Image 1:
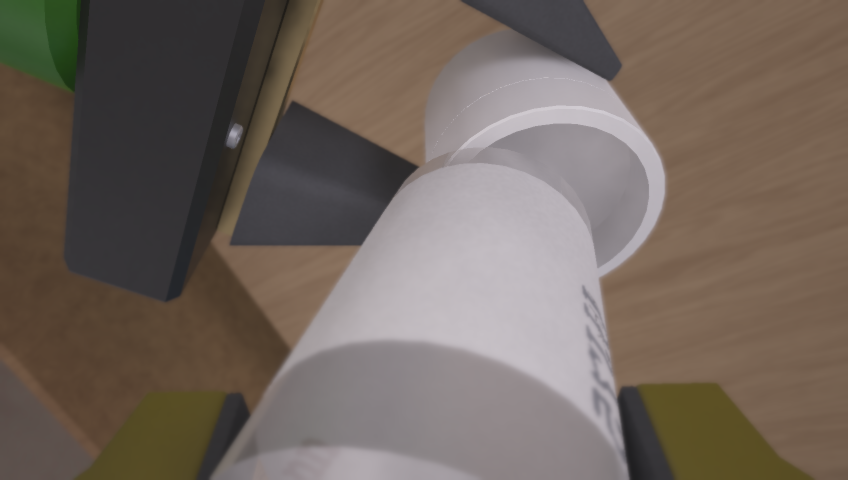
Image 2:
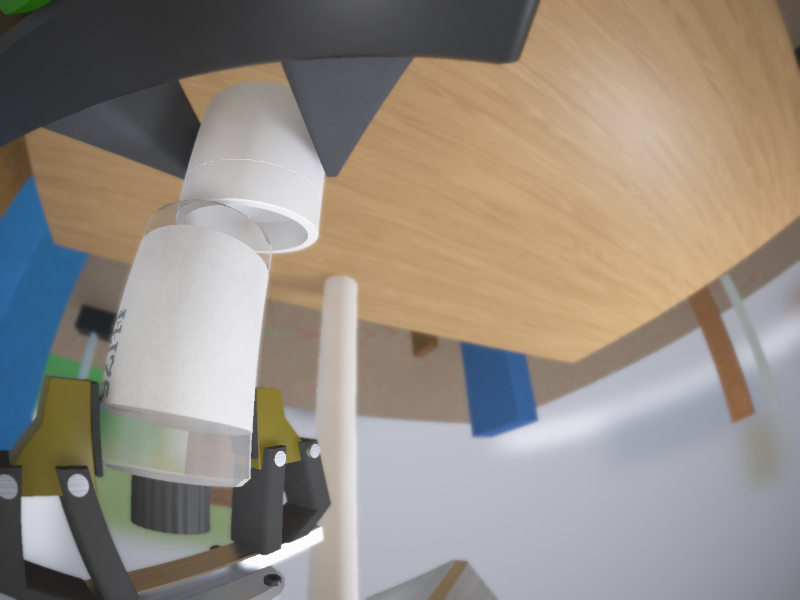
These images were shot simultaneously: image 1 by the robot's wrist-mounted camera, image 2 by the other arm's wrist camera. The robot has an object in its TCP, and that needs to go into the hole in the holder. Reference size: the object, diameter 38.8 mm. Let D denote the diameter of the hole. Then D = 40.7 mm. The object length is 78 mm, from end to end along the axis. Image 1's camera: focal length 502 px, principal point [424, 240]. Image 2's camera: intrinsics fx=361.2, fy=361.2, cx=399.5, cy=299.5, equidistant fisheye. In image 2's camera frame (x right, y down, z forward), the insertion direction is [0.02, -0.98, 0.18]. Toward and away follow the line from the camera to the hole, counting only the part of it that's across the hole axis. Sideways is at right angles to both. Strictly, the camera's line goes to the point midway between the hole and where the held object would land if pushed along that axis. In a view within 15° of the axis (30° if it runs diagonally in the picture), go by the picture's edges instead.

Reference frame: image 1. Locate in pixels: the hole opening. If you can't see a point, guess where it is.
[544, 215]
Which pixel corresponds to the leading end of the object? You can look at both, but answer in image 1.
[485, 240]
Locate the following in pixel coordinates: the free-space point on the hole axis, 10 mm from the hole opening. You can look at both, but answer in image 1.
[554, 248]
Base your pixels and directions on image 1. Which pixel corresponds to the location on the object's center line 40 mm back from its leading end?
[450, 395]
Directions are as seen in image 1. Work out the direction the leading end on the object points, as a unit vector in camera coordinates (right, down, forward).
[0.21, -0.48, 0.85]
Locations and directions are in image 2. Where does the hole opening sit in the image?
[245, 231]
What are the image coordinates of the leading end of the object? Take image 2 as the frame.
[210, 239]
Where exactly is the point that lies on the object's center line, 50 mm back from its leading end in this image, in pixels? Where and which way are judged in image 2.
[175, 412]
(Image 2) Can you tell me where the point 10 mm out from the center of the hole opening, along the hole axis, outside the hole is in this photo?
[241, 261]
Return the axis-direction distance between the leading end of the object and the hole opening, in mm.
6.1 mm
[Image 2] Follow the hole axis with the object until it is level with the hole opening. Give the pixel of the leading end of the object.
[213, 219]
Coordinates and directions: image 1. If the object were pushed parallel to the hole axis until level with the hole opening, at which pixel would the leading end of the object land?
[482, 221]
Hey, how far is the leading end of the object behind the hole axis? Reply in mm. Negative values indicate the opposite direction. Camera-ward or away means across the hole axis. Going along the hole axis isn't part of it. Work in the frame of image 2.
-6.0
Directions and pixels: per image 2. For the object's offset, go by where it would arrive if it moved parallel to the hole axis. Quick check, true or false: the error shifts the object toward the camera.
True
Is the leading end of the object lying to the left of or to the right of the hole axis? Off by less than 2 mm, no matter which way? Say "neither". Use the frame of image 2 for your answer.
left
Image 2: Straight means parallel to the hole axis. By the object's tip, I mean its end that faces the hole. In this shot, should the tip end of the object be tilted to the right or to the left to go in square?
It should be tilted to the left.
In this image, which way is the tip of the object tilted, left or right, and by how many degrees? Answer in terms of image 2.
Right, 5 degrees
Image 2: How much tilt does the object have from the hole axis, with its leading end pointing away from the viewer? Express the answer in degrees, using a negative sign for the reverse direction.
16
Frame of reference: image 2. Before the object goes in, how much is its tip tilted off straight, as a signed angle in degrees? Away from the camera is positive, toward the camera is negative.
+16°
